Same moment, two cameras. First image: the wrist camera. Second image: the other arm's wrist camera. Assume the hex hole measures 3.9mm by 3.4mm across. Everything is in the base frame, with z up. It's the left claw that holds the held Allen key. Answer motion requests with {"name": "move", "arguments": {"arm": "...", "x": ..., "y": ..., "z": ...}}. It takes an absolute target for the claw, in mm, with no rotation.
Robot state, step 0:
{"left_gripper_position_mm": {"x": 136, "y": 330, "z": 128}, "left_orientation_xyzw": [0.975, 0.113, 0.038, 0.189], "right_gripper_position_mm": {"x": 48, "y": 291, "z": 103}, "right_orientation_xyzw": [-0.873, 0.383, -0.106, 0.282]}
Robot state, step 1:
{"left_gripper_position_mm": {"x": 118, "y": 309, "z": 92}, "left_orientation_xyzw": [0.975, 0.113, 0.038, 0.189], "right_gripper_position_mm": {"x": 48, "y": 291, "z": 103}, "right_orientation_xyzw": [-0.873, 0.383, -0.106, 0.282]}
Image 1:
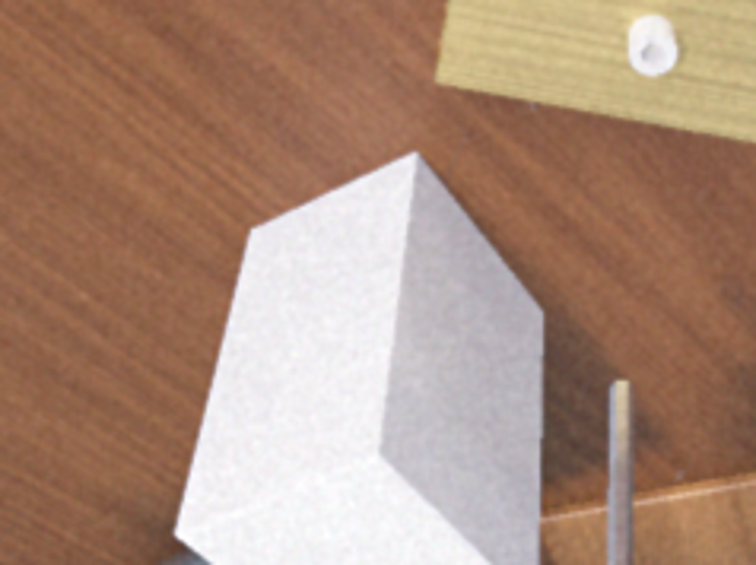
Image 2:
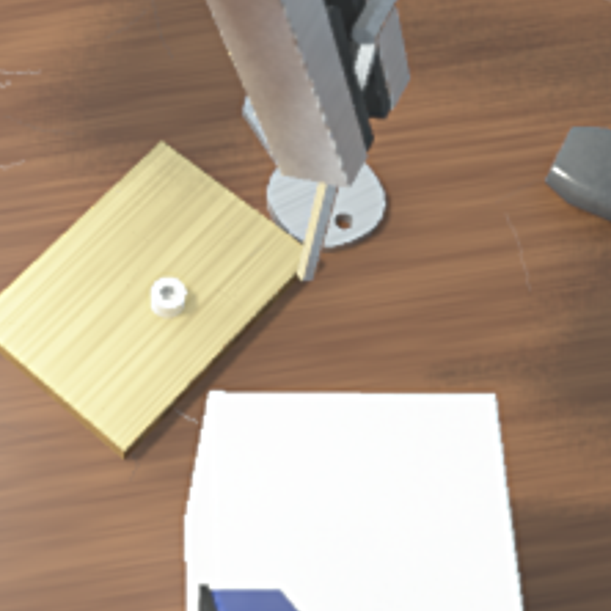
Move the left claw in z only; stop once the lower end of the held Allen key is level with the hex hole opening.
{"name": "move", "arguments": {"arm": "left", "x": 118, "y": 309, "z": 52}}
